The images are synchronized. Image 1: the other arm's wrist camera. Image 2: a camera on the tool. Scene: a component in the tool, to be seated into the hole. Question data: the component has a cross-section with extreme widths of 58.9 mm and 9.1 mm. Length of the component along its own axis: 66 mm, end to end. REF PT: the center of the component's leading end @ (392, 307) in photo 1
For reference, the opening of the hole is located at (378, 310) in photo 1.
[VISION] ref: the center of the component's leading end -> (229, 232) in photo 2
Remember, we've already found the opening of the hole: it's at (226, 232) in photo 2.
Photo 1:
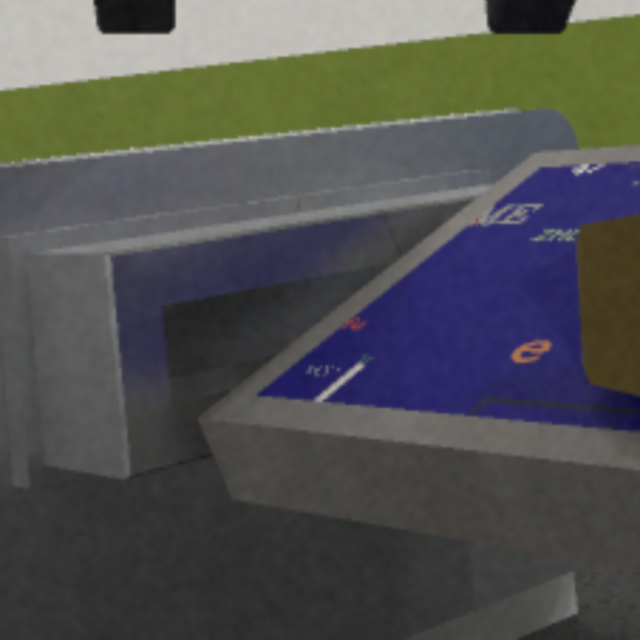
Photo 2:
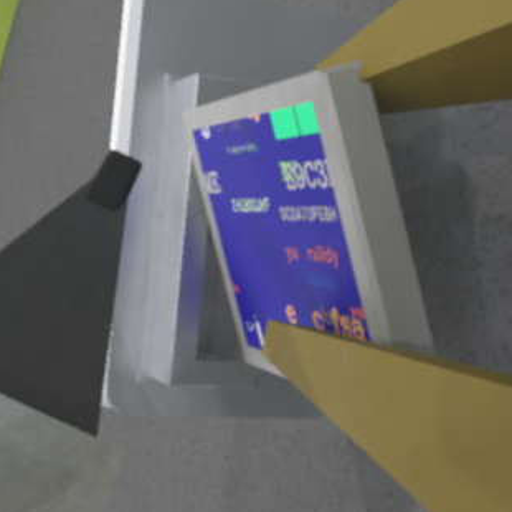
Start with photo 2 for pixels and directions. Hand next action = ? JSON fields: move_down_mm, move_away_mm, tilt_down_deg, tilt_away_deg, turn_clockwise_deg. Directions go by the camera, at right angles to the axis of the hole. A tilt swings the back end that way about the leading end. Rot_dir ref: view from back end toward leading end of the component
{"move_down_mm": 0.0, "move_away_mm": 0.3, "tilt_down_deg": 0, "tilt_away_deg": 0, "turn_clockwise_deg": 21}
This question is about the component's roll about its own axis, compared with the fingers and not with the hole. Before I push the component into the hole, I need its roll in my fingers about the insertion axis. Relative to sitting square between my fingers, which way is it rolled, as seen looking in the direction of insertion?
Counterclockwise
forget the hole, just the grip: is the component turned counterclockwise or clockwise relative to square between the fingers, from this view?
counterclockwise
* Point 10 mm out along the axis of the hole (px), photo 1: (444, 312)
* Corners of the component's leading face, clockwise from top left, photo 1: (201, 420), (527, 163), (547, 216), (229, 484)
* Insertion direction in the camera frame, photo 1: [-0.63, 0.15, 0.77]
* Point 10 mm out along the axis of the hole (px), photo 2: (244, 233)
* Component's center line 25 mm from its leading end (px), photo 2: (277, 235)
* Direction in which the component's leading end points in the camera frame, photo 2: [-0.34, 0.01, 0.94]
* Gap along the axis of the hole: 2.4 mm
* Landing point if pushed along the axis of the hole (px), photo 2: (225, 232)
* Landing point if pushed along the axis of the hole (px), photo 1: (377, 307)
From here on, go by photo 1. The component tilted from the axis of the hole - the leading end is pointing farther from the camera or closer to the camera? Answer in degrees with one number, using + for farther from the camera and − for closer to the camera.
0
